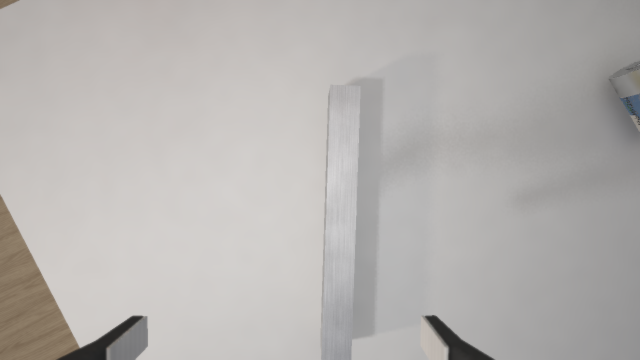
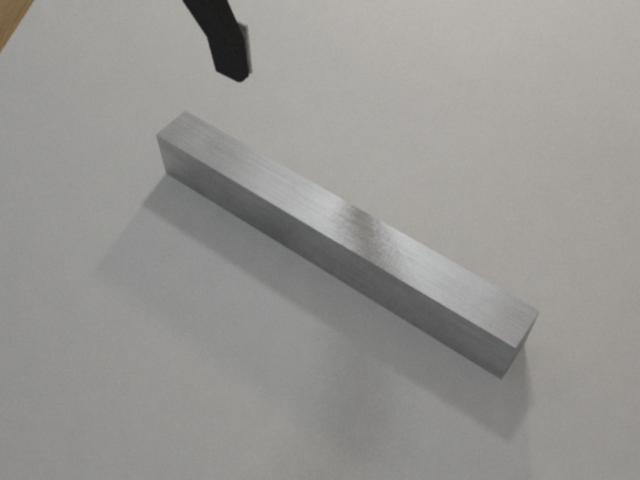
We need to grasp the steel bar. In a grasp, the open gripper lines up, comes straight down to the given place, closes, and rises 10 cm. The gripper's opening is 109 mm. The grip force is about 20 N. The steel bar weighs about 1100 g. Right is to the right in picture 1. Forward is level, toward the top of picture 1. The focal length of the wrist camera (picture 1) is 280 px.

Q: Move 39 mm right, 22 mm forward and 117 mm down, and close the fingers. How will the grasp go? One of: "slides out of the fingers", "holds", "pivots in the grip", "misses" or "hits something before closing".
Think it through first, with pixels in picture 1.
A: Open fingertips: (280, 223) and (412, 224)
Their height above the table: 6 mm
Way in: clear.
The fingers overlap it by 24 mm from their tips.
Width at the pads: 21 mm
Once gripped, the pads press on it head-on.
Weight: about 1100 g
Center of mass: (338, 222), 3 mm horizontally from the middle of where it's gripped
The pads can hold that.
Answer: holds

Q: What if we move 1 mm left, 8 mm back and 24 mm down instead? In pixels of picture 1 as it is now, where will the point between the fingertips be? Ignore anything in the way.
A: (288, 318)
